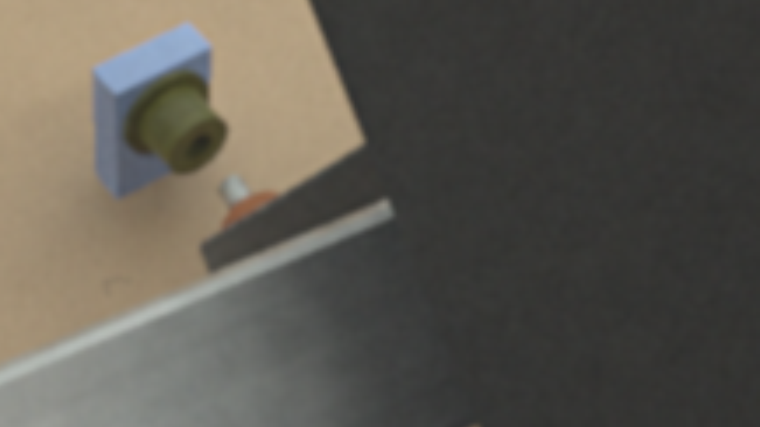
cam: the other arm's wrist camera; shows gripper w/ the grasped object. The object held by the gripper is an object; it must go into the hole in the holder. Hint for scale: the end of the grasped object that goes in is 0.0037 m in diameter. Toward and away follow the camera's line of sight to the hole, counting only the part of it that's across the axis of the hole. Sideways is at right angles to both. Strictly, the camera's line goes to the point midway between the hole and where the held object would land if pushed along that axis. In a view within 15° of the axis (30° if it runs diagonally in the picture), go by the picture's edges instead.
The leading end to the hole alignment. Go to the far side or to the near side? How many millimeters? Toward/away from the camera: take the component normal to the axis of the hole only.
Near side, 1.0 mm
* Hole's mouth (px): [199, 146]
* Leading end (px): [229, 185]
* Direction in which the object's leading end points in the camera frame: [-0.48, -0.63, 0.62]
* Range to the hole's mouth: 21.0 cm
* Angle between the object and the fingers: 54°
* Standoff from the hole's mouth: 6.8 mm
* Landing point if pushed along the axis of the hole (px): [199, 152]
